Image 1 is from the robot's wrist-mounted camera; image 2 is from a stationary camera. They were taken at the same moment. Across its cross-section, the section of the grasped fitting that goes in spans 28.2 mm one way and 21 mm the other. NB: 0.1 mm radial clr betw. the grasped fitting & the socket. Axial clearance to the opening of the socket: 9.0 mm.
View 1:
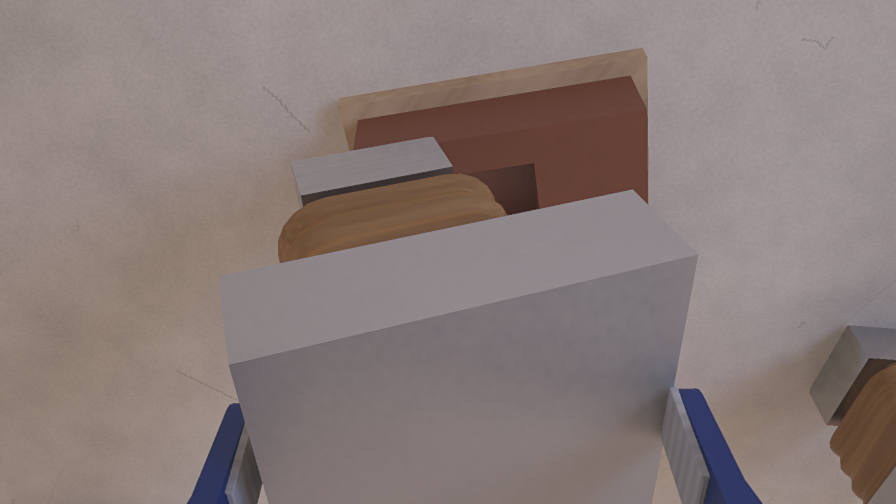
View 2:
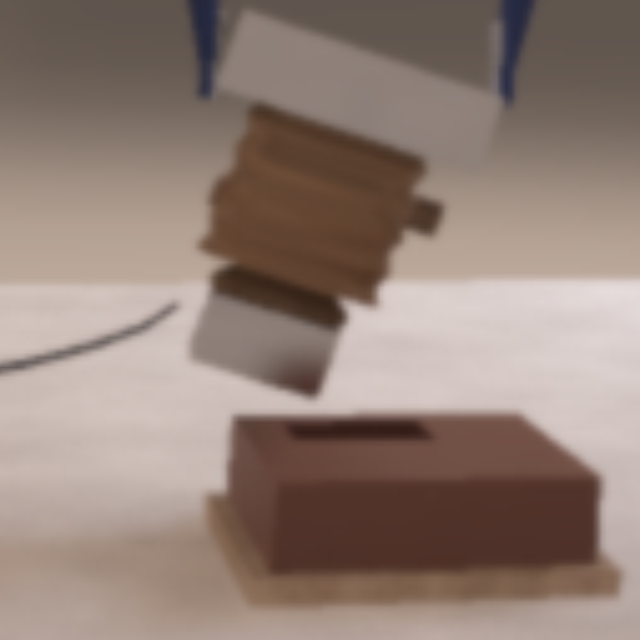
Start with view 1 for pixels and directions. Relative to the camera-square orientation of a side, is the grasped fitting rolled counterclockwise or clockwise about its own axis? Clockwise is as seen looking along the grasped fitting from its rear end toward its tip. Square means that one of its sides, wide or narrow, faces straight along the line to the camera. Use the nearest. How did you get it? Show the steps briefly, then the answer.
Across its tip, its midline runs from (301, 205) to (430, 180)
Square to the camera, that would run from (306, 219) to (427, 166)
So it's rolled about 15° clockwise
Final answer: clockwise

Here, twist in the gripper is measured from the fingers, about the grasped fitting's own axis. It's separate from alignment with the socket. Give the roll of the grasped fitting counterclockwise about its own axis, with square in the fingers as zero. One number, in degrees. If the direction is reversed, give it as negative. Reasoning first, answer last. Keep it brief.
Across its tip, its midline runs from (301, 205) to (430, 180)
Square in the fingers, that would run from (301, 205) to (430, 180)
So it's rolled about 0°
Final answer: 0

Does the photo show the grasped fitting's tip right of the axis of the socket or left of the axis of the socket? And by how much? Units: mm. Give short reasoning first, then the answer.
Tip at (367, 192), socket at (475, 213)
Gap along the axis ≈ 9.0 mm
Pushed straight in, it lands at (370, 169)
Its miss has a component of 105.3 px left
Scale that way ≈ 4.6 px/mm
Offset = 105.3 / 4.6 = 22.9 mm
Final answer: 22.9 mm left

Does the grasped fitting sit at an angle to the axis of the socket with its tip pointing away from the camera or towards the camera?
away

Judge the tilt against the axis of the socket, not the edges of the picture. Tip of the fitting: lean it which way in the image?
Right

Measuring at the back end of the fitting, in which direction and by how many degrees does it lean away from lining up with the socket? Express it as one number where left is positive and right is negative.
-16°

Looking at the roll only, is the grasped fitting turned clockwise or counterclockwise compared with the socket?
clockwise

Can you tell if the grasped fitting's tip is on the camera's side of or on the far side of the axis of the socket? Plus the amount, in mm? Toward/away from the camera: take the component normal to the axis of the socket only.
11.0 mm to the camera's side

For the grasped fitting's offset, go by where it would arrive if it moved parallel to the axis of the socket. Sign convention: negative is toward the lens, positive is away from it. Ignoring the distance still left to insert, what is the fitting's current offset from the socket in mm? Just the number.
-11.0
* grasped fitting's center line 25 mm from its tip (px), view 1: (398, 260)
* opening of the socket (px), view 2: (358, 430)
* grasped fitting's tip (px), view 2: (251, 373)
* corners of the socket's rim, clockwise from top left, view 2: (281, 421), (417, 420), (437, 439), (296, 441)
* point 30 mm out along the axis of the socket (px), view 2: (368, 281)
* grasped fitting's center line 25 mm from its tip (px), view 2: (294, 257)
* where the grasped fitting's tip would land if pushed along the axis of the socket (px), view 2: (248, 418)

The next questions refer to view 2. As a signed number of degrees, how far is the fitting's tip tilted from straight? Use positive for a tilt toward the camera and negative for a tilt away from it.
+2°

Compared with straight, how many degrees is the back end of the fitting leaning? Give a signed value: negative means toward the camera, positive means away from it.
+2°
